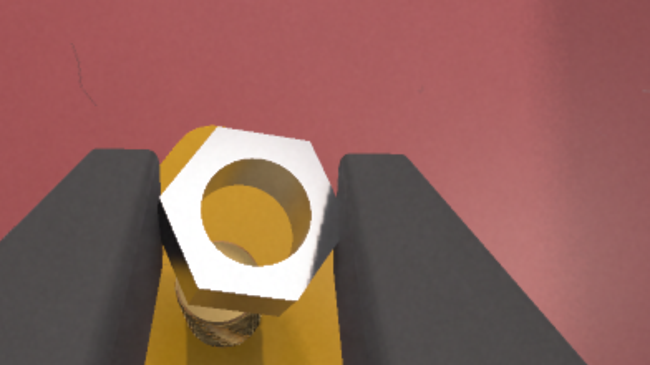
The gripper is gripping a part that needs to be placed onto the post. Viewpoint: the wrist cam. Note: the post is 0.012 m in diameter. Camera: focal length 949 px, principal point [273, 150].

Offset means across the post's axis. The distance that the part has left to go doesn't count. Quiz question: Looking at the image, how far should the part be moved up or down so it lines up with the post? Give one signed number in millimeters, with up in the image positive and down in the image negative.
-3.4 mm

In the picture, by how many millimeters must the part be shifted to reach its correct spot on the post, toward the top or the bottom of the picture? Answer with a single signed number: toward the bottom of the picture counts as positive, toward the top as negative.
+3.4 mm

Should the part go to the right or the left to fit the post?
It should go to the left.

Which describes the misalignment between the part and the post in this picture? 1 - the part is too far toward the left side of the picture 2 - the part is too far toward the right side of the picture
2

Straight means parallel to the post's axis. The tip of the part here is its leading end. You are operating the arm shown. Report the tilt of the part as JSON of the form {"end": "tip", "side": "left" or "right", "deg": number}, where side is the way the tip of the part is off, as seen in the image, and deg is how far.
{"end": "tip", "side": "left", "deg": 11}

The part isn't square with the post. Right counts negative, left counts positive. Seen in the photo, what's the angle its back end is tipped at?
-11°

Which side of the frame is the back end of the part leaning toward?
Right
